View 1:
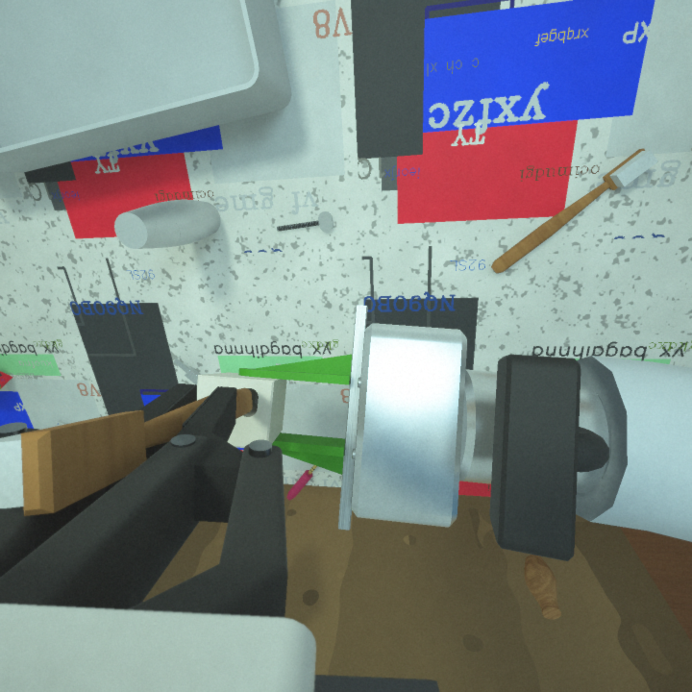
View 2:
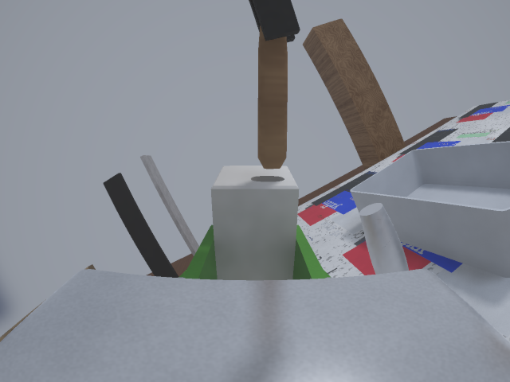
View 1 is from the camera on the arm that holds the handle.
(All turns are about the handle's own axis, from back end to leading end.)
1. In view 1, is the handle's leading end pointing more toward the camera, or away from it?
Away

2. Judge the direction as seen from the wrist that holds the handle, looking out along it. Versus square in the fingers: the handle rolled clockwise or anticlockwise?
Anticlockwise
